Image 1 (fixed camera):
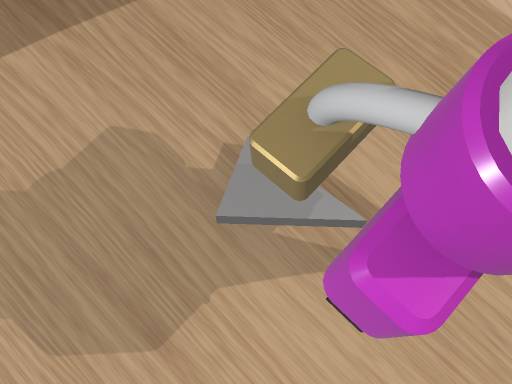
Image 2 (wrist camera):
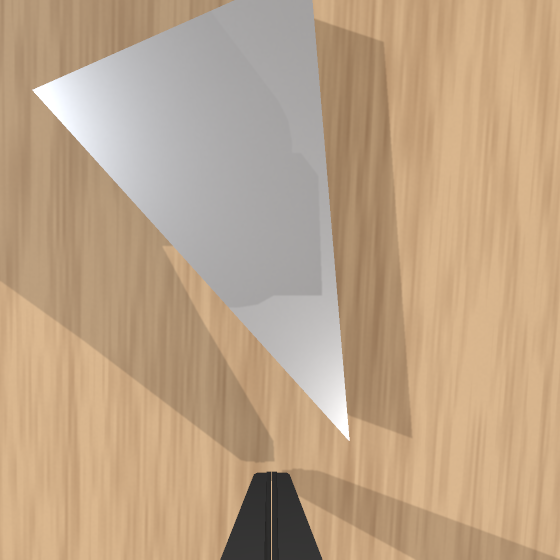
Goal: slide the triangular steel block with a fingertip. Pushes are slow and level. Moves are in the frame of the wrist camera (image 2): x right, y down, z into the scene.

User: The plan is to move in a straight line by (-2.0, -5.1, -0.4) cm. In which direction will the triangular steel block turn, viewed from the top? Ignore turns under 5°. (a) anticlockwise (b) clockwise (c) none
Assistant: c

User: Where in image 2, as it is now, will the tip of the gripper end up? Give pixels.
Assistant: (176, 242)

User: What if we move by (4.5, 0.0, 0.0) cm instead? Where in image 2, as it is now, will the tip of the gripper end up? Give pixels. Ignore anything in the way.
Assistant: (480, 479)

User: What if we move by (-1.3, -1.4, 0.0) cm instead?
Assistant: (212, 414)

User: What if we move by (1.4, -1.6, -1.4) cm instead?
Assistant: (345, 430)

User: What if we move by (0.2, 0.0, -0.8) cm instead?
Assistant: (283, 497)
